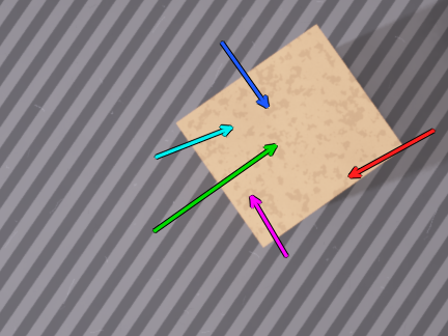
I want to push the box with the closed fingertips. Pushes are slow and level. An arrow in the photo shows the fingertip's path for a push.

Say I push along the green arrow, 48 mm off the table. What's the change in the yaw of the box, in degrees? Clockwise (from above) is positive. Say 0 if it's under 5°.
0
